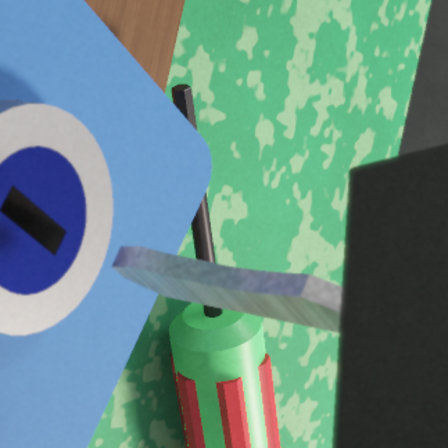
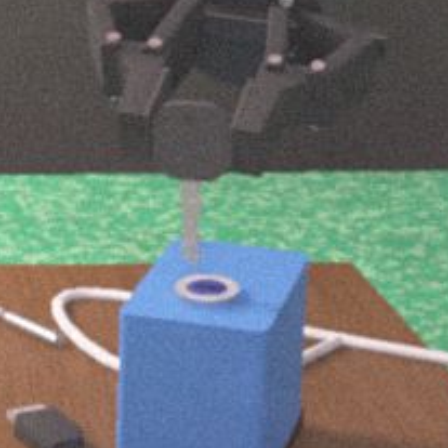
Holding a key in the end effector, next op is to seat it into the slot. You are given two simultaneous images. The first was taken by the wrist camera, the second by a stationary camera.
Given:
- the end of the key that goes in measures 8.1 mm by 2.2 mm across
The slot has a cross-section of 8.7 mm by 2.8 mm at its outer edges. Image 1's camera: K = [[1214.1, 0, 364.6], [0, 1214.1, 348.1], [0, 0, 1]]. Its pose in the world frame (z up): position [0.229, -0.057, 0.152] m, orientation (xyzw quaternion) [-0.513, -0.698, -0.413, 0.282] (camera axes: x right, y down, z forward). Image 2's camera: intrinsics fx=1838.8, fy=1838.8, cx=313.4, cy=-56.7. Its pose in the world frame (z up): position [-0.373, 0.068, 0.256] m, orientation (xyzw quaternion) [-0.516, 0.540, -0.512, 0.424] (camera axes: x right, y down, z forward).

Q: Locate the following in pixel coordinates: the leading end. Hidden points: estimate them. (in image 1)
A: (122, 262)
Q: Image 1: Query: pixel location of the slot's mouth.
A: (33, 221)
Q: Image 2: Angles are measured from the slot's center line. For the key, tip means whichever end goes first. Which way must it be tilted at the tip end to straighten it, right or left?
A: left
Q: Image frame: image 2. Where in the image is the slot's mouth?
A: (207, 287)
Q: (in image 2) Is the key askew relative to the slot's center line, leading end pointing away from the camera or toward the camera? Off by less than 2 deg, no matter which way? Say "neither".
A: neither
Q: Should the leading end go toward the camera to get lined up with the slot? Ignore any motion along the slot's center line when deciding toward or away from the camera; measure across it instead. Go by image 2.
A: yes
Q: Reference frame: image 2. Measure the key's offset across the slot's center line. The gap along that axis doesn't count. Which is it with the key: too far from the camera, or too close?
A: Too far from the camera, 1.5 mm.
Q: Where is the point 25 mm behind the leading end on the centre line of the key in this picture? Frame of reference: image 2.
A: (193, 194)
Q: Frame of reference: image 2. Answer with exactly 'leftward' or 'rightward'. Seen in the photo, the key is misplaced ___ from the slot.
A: leftward
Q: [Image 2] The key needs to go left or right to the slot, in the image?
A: Right
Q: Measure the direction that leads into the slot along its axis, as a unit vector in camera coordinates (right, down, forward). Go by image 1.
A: [-0.86, -0.20, 0.47]
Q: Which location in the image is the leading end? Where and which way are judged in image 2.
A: (194, 263)
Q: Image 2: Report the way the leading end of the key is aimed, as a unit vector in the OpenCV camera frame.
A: [0.00, 0.97, 0.24]
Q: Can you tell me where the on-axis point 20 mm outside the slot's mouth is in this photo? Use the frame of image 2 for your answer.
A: (209, 231)
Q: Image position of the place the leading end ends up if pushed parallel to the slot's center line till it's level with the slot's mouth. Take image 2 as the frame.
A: (193, 285)
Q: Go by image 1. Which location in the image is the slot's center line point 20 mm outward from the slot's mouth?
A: (203, 255)
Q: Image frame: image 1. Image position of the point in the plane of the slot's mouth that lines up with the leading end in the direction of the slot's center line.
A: (60, 249)
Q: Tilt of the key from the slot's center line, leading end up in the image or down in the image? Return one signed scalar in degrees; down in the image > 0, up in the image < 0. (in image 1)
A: 1
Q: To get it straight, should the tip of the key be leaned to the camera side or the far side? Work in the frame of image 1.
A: Lean it 3° to the far side.
